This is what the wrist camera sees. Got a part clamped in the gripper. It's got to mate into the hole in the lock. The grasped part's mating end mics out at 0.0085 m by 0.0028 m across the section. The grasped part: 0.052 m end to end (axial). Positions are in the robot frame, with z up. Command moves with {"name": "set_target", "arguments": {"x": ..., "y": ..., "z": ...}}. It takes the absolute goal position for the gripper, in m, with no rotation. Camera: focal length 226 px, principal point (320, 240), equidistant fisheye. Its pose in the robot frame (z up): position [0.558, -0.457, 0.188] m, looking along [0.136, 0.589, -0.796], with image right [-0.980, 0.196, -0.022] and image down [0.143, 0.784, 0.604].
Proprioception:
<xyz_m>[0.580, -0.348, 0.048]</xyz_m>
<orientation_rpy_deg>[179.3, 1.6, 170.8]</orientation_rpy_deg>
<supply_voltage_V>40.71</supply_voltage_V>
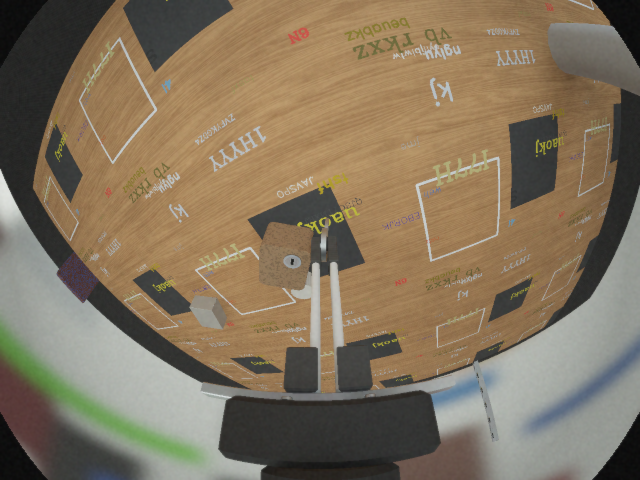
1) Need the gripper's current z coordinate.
0.048
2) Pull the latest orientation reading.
[179.3, 1.6, 170.8]
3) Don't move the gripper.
{"name": "set_target", "arguments": {"x": 0.580, "y": -0.348, "z": 0.048}}
